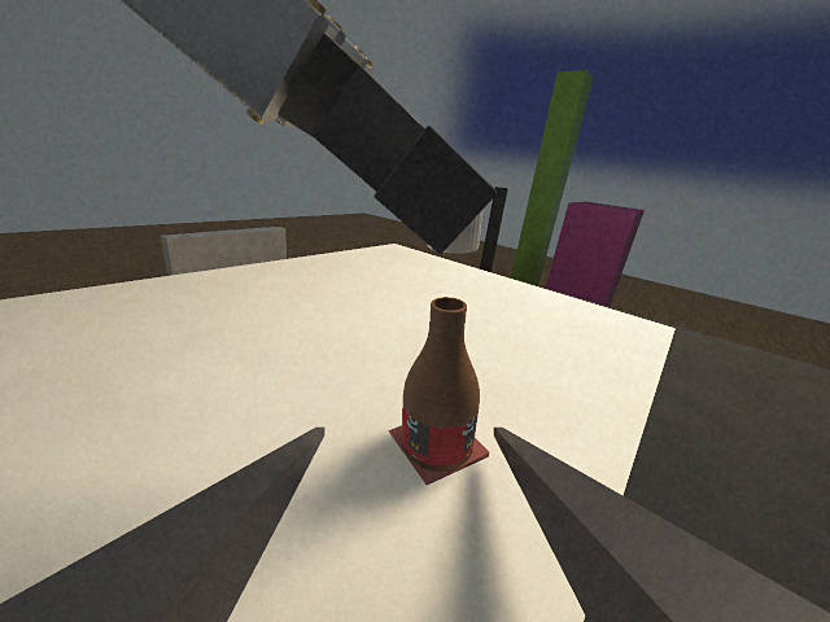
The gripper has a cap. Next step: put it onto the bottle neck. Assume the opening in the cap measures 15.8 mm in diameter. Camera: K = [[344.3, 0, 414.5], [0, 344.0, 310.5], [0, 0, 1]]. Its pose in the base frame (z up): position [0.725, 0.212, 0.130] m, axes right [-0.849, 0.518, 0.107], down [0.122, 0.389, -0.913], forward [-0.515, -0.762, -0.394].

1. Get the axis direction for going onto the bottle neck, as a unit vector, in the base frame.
[-0.09, 0.00, -1.00]
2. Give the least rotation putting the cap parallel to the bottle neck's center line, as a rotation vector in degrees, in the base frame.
[0, 0, 0]
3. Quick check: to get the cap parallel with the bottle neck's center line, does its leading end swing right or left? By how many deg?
0°
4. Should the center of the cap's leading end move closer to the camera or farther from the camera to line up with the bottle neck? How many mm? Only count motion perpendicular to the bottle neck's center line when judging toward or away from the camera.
0.1 mm closer
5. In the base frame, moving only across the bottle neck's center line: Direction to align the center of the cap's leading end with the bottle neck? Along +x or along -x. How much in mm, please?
0.2 mm -x
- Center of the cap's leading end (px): (452, 246)
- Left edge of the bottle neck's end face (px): (430, 302)
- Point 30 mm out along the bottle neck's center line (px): (454, 231)
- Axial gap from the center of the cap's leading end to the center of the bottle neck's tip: 24.3 mm
